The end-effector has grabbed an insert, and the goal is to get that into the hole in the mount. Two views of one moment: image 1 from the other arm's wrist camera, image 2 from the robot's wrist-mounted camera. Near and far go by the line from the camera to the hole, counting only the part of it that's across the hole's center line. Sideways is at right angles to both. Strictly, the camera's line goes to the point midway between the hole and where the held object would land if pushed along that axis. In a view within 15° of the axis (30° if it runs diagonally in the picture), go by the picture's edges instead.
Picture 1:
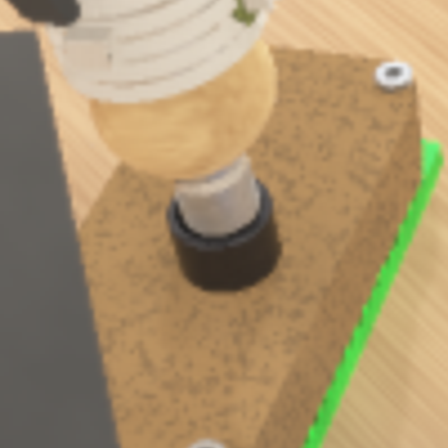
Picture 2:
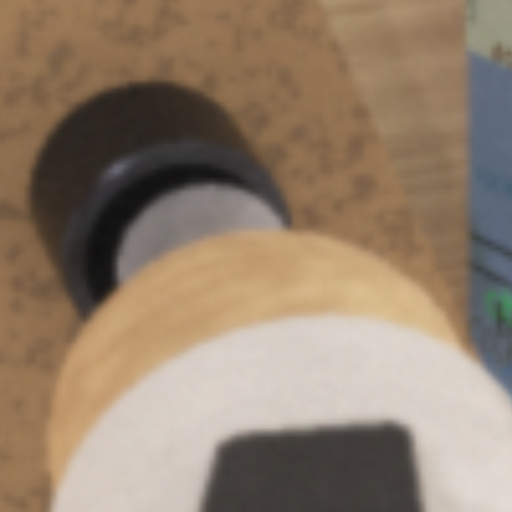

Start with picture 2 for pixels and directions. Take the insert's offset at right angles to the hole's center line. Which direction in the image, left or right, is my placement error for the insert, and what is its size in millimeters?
Right, 1 mm

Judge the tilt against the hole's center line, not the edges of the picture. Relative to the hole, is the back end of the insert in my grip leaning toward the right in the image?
No

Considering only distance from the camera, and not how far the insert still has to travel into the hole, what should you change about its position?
Move it closer to the camera
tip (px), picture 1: (222, 209)
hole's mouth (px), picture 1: (218, 207)
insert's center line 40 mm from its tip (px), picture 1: (156, 17)
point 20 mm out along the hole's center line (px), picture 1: (197, 120)
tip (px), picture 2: (202, 259)
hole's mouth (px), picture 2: (179, 253)
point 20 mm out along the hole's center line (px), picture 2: (254, 381)
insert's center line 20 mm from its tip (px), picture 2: (250, 396)
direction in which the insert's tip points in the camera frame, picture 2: [-0.22, -0.52, 0.82]
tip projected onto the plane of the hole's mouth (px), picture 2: (200, 254)
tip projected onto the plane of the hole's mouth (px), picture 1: (223, 212)

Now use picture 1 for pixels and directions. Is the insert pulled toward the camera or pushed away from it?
pulled

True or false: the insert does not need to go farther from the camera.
False
